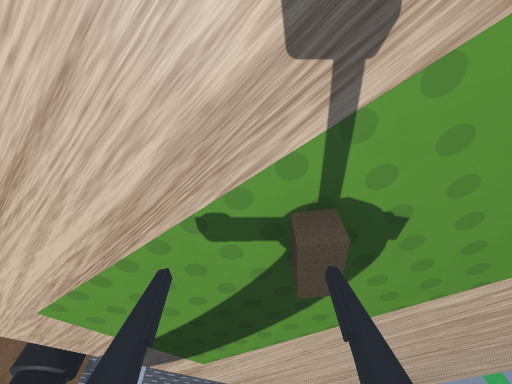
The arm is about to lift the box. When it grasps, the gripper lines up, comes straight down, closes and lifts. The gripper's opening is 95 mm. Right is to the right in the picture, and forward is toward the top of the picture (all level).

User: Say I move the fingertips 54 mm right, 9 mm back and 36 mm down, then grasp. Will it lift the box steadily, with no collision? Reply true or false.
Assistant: true

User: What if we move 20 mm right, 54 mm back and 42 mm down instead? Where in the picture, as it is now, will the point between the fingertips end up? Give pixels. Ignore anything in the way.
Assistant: [272, 262]

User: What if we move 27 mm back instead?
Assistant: [250, 293]

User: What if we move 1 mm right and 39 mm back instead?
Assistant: [252, 301]

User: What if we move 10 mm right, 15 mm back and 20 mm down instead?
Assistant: [263, 257]

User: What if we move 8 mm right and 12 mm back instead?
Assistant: [261, 281]

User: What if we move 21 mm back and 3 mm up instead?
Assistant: [249, 292]

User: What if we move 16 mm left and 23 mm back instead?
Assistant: [226, 291]

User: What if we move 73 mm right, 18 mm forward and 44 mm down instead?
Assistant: [349, 199]
